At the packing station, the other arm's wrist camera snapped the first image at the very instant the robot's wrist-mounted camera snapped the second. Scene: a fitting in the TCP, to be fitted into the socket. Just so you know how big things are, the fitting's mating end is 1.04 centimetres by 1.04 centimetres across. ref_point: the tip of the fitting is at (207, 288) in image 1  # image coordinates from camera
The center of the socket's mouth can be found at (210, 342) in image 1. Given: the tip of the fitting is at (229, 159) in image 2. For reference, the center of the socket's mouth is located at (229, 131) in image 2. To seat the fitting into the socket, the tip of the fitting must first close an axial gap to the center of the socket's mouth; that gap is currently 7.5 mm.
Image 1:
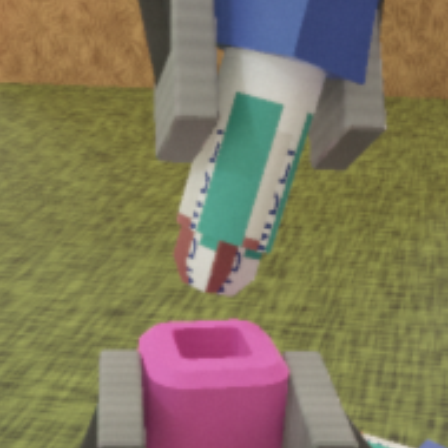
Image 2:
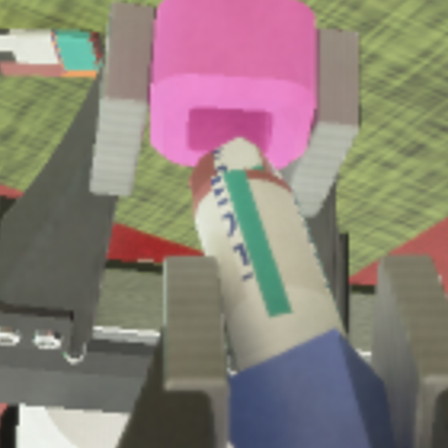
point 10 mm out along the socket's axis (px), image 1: (214, 285)
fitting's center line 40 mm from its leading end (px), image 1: (279, 44)
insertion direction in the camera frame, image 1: [-0.03, 0.90, 0.44]
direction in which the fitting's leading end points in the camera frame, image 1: [-0.27, 0.93, 0.24]
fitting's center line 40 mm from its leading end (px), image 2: (314, 414)
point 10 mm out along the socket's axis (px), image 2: (227, 193)
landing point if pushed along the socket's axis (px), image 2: (231, 112)
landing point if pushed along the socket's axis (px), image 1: (205, 329)
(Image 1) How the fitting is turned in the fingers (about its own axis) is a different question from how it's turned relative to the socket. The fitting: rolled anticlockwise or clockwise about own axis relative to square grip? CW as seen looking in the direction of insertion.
anticlockwise
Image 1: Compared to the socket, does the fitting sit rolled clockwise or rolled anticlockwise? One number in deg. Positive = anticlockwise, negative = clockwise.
27
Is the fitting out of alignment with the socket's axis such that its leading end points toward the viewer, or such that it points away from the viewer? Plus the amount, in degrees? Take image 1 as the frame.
toward, 13°
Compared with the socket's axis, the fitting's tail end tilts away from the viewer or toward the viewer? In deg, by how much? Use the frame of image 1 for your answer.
away, 13°
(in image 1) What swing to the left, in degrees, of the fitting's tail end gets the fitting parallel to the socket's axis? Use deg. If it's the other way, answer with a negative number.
13
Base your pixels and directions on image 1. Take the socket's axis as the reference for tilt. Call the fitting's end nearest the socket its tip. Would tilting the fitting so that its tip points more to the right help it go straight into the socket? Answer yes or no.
yes
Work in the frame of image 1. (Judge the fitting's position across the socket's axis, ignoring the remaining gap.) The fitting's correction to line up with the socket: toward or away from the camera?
Toward
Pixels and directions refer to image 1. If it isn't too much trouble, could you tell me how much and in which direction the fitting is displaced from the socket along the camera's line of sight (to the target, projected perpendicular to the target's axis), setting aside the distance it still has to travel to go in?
5 mm away from the camera
